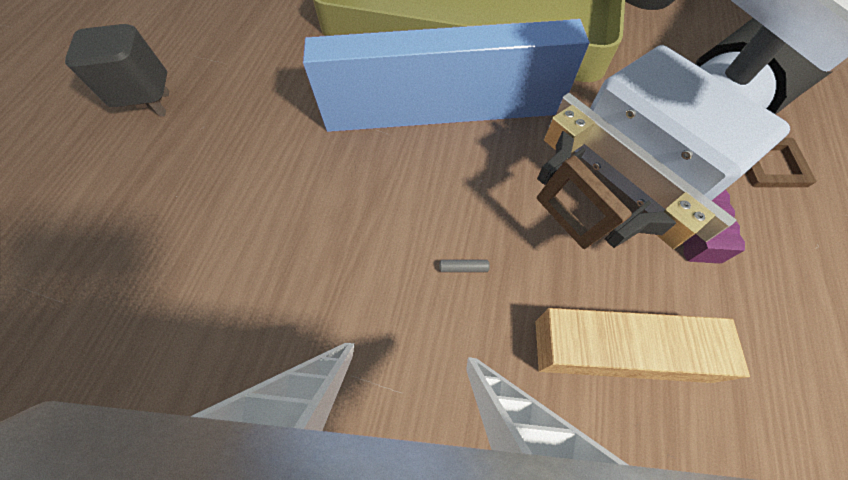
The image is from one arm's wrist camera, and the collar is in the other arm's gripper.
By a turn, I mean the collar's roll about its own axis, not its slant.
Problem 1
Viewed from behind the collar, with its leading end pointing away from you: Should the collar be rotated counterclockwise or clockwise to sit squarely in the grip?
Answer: Clockwise
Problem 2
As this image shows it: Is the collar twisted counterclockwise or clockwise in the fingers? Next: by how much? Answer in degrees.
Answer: Clockwise, 8 degrees
